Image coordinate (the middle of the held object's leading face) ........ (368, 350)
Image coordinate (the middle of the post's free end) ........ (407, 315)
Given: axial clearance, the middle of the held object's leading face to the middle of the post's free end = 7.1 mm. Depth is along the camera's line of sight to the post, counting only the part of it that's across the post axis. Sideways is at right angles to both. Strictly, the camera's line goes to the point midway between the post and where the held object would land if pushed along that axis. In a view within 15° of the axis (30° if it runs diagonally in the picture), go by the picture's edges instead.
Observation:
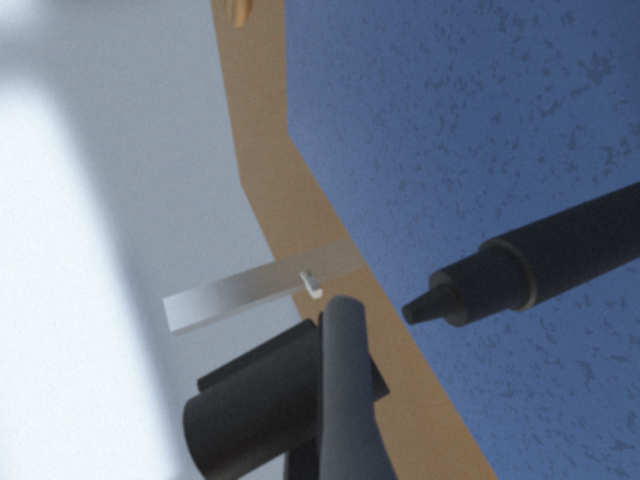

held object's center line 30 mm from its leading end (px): (215, 436)
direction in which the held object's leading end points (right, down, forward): [0.87, -0.48, 0.02]
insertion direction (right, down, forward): [0.91, -0.30, 0.28]
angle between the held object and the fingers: 69°
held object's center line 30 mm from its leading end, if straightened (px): (194, 426)

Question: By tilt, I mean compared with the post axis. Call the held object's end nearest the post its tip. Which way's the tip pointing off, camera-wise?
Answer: Toward the camera.

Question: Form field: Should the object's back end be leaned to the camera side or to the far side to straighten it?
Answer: The back end should be leaned 17° to the camera side.

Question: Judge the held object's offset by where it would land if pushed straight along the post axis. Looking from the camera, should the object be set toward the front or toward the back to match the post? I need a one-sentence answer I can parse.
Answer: It should be set toward the front.

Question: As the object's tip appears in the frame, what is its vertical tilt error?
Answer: Tip tilted up

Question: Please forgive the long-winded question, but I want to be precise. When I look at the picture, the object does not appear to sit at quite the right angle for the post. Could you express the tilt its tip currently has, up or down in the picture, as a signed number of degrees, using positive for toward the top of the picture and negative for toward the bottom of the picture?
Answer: +6°
